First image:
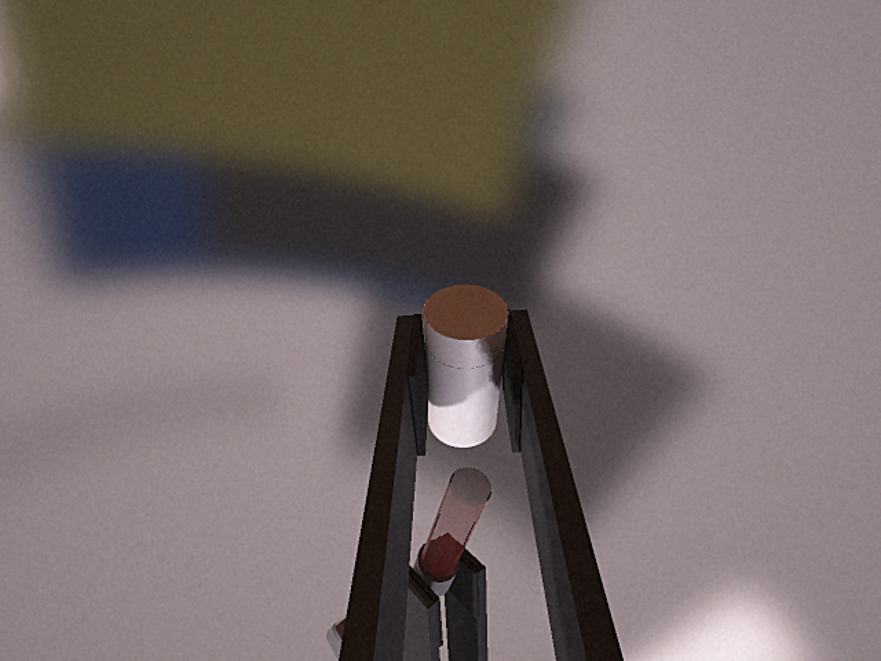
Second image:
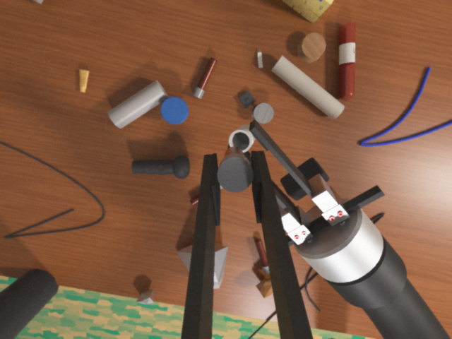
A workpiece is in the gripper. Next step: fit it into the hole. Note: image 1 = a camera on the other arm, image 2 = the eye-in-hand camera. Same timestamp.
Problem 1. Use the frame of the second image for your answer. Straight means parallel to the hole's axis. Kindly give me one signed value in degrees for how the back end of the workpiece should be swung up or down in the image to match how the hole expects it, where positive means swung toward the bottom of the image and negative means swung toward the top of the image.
+6°
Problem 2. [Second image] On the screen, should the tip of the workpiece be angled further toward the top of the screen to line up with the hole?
Yes
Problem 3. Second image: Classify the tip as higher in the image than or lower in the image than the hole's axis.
lower
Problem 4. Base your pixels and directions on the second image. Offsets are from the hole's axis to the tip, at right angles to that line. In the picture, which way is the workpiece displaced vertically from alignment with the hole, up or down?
Down
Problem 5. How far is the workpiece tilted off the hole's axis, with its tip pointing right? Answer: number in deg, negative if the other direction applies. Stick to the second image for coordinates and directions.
-11
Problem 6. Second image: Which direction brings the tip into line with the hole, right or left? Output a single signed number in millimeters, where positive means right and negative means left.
-0.2
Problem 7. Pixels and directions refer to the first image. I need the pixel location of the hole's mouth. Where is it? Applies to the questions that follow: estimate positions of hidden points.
x=462, y=418
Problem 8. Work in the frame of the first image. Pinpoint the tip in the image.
x=471, y=484
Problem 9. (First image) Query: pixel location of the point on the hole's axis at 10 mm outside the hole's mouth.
x=461, y=440
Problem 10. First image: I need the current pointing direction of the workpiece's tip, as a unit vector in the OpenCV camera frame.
[0.20, -0.75, -0.64]
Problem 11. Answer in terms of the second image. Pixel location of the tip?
x=234, y=155
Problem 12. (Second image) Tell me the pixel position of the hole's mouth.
x=240, y=141
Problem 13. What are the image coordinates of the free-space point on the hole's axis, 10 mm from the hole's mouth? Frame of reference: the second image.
x=238, y=143
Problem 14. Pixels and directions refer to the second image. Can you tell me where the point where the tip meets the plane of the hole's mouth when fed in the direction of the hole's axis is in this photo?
x=240, y=148
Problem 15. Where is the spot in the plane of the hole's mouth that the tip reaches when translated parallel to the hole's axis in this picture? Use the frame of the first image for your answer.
x=474, y=430
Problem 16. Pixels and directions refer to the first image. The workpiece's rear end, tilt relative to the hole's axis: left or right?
left
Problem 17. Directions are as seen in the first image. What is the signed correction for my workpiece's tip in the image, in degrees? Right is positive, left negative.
-12°
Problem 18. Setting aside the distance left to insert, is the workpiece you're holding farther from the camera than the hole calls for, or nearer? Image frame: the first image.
Nearer
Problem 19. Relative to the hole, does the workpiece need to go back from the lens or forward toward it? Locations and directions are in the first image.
Back from the lens, 3.6 mm.
